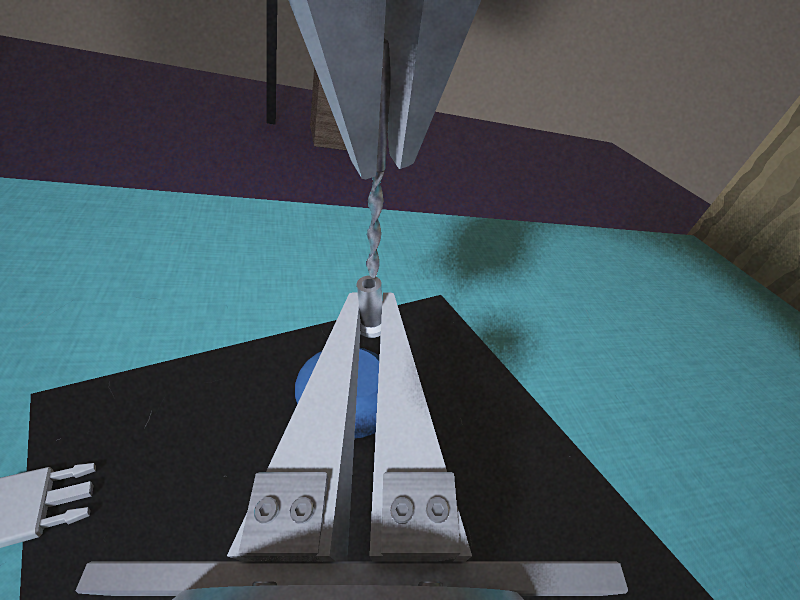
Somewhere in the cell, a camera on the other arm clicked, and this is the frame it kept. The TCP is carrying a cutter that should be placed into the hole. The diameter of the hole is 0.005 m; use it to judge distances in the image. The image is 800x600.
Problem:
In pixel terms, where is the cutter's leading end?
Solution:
[372, 274]

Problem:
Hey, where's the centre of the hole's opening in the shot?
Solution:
[368, 283]

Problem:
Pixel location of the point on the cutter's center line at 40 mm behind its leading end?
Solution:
[377, 164]

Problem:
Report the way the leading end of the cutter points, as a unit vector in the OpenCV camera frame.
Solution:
[-0.08, 0.73, 0.68]

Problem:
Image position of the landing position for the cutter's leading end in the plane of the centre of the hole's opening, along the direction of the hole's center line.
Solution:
[372, 276]

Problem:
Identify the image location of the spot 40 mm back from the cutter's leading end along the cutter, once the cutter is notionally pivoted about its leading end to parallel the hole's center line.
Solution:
[364, 166]

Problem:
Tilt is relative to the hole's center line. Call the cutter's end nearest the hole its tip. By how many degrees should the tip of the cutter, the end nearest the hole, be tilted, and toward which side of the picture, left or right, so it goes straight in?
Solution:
5° to the right

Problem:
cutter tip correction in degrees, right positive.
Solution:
5

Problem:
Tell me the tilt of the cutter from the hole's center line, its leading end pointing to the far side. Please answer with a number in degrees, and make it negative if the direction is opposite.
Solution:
-2

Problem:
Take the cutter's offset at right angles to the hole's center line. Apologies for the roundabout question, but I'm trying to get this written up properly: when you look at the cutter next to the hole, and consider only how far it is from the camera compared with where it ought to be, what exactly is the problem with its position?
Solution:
It's too far from the camera

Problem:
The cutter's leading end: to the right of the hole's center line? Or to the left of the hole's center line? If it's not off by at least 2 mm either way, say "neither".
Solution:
neither

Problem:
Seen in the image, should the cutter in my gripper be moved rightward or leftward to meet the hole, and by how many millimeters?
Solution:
Leftward, 1 mm
